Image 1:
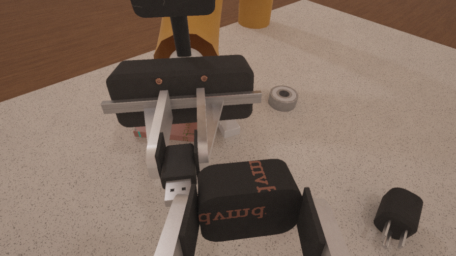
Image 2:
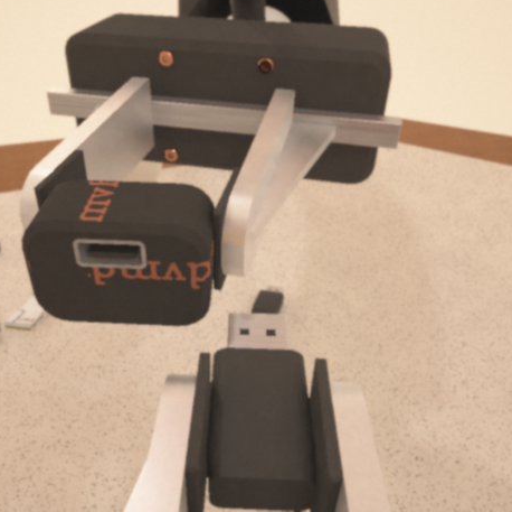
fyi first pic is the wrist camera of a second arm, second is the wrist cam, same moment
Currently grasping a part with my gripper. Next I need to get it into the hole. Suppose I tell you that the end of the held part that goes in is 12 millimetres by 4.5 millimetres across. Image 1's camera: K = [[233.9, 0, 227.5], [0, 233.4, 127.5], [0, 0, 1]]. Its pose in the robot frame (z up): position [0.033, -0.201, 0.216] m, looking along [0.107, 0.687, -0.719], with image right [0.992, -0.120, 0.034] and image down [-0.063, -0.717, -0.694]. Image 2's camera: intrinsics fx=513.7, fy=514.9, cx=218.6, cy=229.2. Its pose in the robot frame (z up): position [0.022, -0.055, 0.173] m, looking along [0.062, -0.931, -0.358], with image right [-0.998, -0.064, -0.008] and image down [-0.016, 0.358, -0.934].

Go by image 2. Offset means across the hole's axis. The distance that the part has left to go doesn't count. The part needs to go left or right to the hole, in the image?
Left

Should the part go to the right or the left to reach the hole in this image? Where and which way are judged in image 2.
The left

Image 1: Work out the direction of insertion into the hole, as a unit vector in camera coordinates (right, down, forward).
[0.12, 0.55, -0.83]

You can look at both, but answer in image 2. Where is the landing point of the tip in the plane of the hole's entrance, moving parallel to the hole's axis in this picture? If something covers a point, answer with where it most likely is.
[256, 319]

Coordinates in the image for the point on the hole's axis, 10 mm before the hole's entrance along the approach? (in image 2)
[97, 286]

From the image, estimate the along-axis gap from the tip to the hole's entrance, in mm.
0 mm

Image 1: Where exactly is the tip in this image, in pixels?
[178, 202]

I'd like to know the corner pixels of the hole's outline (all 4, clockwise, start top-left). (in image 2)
[76, 242], [140, 244], [142, 265], [80, 263]

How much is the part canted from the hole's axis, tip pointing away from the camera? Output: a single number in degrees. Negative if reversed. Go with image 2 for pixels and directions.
1

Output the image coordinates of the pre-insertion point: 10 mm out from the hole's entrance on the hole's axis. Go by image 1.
[240, 155]

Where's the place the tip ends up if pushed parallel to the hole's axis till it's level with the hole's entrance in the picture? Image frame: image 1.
[178, 203]

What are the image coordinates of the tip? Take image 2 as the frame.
[256, 320]

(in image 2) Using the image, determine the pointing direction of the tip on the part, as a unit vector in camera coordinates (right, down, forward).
[0.04, -0.55, 0.83]

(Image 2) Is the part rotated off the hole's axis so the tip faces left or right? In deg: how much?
left, 1 deg

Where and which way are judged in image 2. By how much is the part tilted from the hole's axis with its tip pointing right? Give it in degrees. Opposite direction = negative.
-1

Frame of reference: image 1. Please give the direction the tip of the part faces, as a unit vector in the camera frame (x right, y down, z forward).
[0.14, 0.55, -0.82]

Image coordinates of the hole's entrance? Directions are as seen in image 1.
[244, 170]

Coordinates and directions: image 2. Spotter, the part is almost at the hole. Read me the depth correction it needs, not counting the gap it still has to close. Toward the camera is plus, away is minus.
+11 mm

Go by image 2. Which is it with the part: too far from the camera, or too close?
Too far from the camera, 11 mm.

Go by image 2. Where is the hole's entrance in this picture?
[110, 254]

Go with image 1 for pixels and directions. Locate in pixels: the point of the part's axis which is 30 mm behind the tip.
[180, 158]
